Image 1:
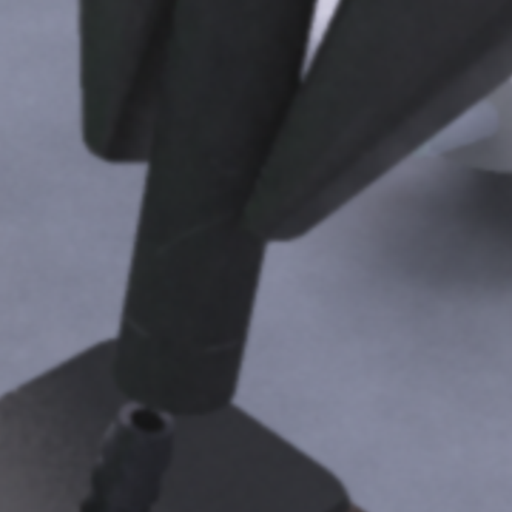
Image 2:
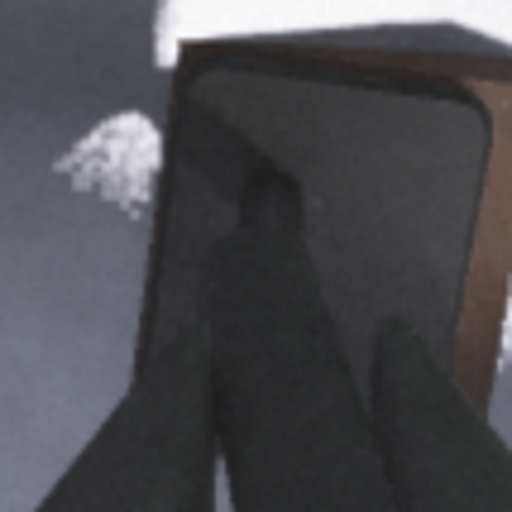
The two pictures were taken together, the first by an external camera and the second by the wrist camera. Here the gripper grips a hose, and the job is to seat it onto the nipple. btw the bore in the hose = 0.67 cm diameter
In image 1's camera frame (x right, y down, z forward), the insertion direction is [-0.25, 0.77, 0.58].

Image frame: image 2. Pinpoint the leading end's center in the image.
(255, 283)
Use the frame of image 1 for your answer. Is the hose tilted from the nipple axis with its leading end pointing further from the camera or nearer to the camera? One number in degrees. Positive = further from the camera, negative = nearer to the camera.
-2
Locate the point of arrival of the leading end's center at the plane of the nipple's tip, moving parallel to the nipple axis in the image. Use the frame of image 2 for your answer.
(256, 259)
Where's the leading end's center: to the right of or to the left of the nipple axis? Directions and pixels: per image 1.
right
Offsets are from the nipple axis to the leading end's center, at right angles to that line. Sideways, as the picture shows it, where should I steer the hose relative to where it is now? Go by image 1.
Further left
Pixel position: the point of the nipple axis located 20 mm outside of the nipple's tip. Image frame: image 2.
(266, 366)
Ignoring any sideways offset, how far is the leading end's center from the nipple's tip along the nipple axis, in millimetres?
5.1 mm
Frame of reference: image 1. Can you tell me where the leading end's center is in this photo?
(173, 382)
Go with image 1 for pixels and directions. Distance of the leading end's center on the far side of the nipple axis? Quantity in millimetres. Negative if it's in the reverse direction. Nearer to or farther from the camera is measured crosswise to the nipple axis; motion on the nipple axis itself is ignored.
-0.6
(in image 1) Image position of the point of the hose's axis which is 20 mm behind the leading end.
(214, 173)
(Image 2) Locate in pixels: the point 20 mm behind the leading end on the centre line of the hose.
(284, 394)
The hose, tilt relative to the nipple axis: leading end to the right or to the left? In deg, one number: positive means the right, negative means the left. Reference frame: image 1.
7
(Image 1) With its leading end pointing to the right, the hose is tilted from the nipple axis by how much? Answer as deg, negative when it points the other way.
7
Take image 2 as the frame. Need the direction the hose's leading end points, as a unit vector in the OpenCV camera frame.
[-0.15, -0.26, 0.95]
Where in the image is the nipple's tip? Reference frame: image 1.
(147, 420)
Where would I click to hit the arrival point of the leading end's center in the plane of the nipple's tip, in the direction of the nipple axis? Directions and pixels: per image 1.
(157, 428)
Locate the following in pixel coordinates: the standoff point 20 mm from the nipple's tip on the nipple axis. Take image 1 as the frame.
(212, 230)
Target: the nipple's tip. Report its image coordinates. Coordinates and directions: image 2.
(270, 261)
